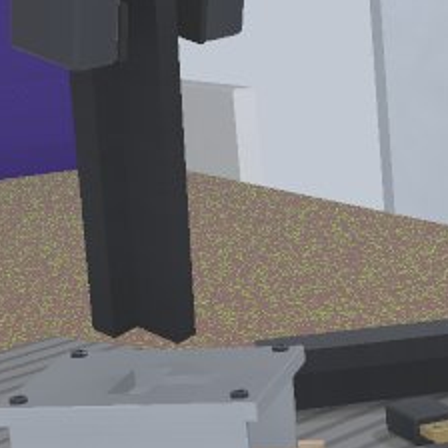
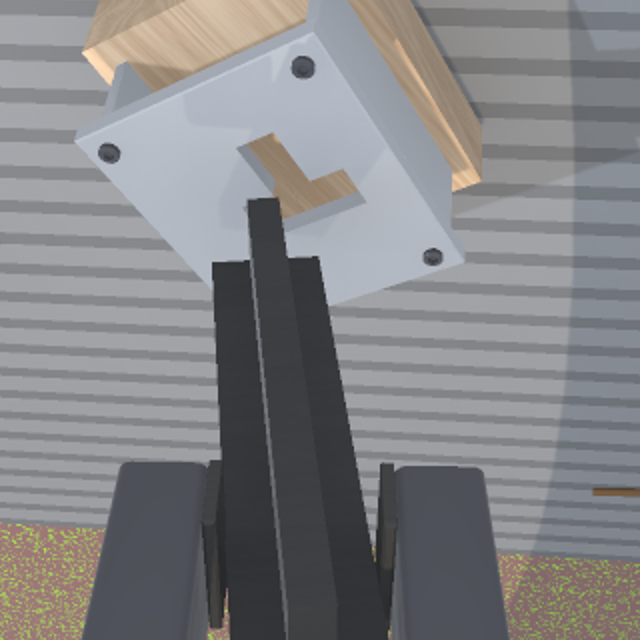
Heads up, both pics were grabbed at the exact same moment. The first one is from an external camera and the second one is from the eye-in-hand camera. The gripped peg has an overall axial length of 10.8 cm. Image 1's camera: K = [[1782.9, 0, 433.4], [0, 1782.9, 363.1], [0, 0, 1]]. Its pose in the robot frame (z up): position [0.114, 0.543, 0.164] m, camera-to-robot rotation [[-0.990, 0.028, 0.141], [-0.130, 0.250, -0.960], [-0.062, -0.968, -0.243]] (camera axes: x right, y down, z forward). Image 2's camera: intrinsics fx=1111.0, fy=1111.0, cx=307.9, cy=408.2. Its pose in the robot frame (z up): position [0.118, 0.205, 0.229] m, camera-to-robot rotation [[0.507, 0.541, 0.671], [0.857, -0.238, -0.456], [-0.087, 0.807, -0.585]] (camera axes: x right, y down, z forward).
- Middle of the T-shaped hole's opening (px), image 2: (286, 182)
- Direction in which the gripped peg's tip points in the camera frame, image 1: [-0.02, 0.86, 0.51]
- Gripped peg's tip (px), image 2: (264, 245)
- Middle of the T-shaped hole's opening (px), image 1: (166, 380)
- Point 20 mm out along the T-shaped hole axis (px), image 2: (276, 249)
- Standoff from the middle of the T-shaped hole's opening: 13.4 mm
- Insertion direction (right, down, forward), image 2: [0.09, -0.81, 0.58]
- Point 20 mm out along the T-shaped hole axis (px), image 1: (159, 306)
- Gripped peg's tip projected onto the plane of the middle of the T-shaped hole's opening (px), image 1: (160, 374)
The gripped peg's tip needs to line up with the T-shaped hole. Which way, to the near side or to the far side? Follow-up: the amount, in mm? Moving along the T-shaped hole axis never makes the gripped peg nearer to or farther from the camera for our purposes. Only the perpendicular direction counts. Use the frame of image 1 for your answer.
6.8 mm to the near side
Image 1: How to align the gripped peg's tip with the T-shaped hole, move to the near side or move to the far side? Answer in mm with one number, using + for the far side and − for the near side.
-6.8
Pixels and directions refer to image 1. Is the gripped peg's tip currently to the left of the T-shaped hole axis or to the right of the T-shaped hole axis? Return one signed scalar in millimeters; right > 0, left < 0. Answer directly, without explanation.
-1.6
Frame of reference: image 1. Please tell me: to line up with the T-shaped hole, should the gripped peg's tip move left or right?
Right
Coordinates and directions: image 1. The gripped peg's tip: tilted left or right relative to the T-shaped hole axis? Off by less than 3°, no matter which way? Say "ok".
ok
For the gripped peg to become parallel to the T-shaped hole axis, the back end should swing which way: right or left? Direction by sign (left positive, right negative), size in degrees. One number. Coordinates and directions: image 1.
1
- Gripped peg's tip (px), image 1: (155, 325)
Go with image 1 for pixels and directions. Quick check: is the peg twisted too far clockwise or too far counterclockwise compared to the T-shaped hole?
clockwise
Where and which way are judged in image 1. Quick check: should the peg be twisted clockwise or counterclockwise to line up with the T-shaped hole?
counterclockwise
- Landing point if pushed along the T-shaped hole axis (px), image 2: (271, 202)
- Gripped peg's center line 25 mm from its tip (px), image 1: (149, 241)
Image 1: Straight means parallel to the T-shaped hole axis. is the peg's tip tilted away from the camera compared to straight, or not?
yes
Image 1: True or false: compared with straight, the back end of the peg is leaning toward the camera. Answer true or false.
true
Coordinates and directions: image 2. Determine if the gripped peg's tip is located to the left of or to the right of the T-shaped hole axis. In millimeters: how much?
2.6 mm left
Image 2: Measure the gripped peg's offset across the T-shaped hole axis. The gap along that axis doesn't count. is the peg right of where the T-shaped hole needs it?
no
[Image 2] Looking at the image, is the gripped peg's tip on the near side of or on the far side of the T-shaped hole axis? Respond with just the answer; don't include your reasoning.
Far side
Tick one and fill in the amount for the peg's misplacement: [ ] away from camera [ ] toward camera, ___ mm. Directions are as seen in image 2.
Away from camera, 6.5 mm
